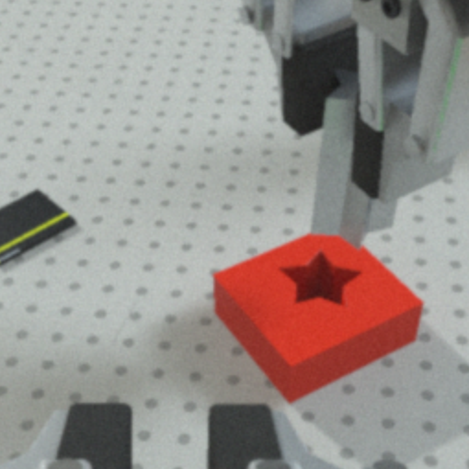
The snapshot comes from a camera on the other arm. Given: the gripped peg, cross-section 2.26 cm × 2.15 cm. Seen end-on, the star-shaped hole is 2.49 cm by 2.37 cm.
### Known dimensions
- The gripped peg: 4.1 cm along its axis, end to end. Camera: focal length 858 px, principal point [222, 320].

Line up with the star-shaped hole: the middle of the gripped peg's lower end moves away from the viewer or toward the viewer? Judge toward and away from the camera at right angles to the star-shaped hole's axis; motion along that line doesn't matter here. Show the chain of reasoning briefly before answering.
Tip at [348, 222], star-shaped hole at [320, 279]
Gap along the axis ≈ 25.6 mm
Pushed straight in, it lands at [340, 289]
Its miss has a component of 8.1 px toward the viewer
Scale that way ≈ 2.38 px/mm
Offset = 8.1 / 2.38 = 3.4 mm
Final answer: away
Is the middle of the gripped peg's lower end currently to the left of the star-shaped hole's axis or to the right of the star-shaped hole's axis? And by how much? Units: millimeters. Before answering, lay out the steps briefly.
Tip at [348, 222], star-shaped hole at [320, 279]
Gap along the axis ≈ 25.6 mm
Pushed straight in, it lands at [340, 289]
Its miss has a component of 21.6 px to the right
Scale that way ≈ 3.43 px/mm
Offset = 21.6 / 3.43 = 6.3 mm
Final answer: right, 6.3 mm
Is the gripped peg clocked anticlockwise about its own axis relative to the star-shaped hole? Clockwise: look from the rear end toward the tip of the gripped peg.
no
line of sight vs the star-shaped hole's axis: 46°
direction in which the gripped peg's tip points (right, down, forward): [-0.02, 0.70, 0.71]
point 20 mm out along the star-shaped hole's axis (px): [324, 227]
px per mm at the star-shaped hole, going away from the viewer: 2.4
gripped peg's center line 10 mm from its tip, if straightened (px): [351, 192]
